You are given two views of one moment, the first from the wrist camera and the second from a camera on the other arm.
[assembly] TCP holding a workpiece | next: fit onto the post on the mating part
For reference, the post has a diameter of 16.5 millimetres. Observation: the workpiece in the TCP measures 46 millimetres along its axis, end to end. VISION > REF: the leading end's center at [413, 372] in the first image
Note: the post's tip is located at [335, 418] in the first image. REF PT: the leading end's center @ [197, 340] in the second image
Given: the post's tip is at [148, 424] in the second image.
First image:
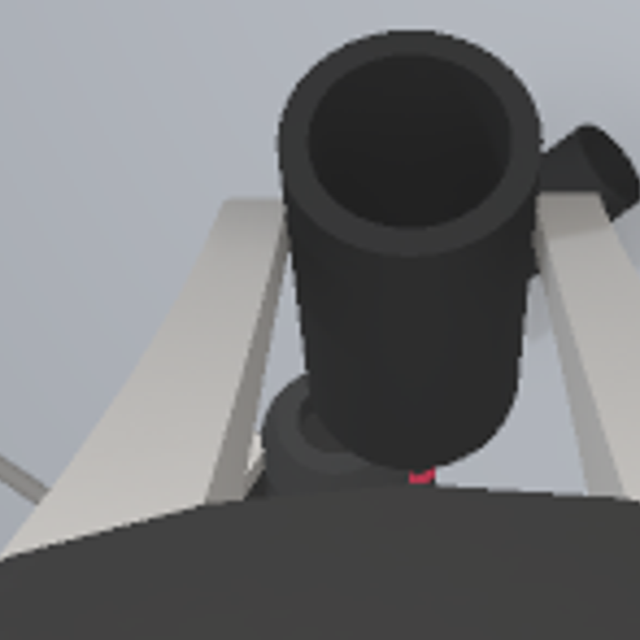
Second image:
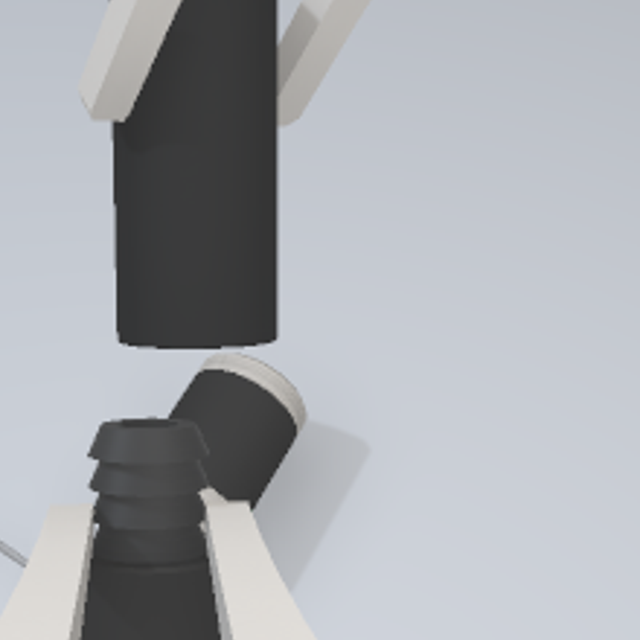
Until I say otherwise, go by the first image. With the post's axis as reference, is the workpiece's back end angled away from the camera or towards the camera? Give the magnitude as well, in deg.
2° towards

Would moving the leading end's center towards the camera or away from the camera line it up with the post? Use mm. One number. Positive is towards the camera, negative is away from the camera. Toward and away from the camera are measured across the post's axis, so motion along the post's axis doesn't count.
0

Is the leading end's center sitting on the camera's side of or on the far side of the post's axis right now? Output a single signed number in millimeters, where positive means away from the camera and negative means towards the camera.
0
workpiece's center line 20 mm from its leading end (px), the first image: [411, 283]
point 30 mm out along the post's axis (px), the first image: [330, 283]
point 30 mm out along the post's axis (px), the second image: [145, 196]
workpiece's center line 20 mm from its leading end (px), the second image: [195, 191]
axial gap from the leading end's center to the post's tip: 11 mm
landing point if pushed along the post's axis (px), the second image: [197, 419]
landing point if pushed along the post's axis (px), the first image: [411, 416]
